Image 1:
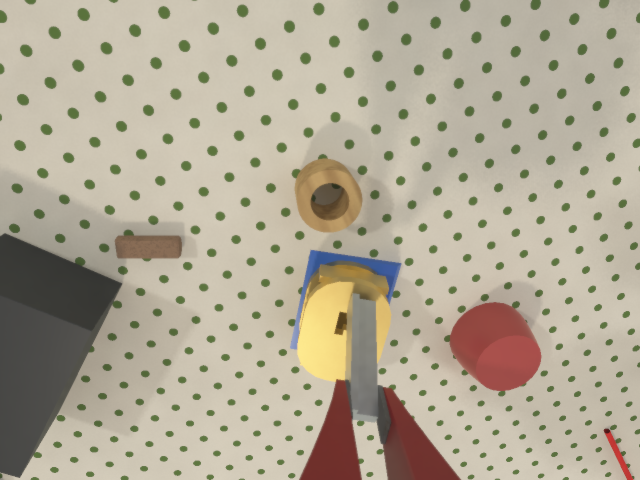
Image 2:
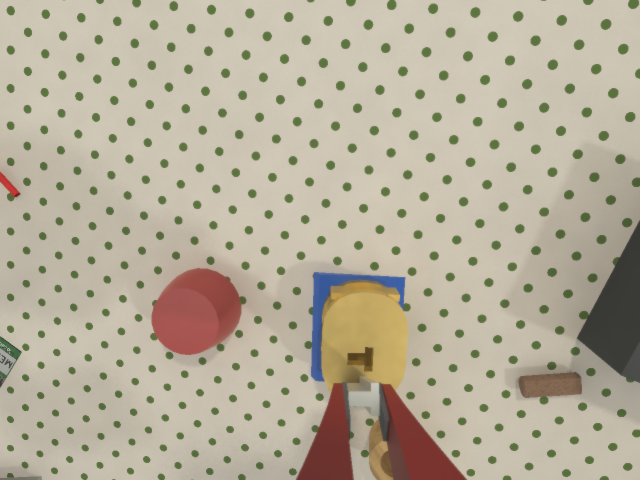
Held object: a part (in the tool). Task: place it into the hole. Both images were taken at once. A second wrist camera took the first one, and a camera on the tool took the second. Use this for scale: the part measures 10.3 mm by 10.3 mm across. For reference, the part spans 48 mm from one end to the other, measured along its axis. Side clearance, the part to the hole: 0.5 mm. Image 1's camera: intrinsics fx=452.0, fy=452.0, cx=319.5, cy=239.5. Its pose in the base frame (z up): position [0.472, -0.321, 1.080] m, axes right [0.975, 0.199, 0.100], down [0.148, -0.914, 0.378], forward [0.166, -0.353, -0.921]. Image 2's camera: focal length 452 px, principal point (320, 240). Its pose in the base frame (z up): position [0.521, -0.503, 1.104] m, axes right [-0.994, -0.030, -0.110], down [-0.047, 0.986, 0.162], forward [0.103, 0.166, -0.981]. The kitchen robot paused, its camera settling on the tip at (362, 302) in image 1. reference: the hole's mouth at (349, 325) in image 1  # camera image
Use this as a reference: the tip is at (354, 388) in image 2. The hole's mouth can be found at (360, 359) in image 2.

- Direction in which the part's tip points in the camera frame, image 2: [0.01, 0.25, 0.97]
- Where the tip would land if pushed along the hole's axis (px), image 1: (361, 300)
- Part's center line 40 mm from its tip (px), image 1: (361, 394)

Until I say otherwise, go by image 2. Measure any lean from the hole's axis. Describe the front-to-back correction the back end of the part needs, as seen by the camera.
Leaning away from the camera
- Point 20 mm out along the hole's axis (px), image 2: (364, 380)
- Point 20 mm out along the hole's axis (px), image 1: (352, 352)
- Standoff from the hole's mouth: 2.2 mm
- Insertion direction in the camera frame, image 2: [0.00, -0.17, 0.99]
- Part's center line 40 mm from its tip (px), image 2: (361, 396)

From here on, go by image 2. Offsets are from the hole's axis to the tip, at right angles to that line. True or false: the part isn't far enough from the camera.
False

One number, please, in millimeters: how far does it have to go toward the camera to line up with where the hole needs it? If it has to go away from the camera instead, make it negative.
+12.0 mm
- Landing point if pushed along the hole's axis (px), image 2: (353, 386)
